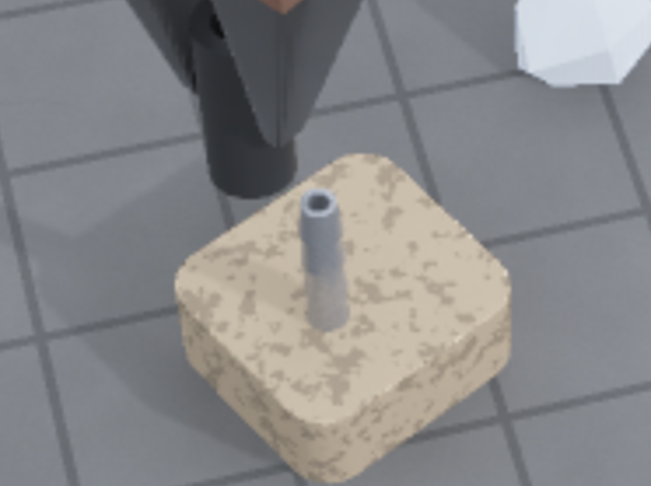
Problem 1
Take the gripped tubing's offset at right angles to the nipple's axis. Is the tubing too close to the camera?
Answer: No.

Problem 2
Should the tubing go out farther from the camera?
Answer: No

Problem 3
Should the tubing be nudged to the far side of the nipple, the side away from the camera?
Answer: No

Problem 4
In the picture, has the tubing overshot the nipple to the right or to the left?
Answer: It has overshot to the left.

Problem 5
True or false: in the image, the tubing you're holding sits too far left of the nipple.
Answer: True

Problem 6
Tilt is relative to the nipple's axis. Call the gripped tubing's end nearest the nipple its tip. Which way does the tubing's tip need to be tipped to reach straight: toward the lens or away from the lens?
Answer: Away from the lens, by 6°.

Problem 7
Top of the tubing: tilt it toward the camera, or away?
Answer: Toward

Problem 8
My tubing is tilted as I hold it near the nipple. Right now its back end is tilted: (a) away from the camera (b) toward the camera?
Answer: a
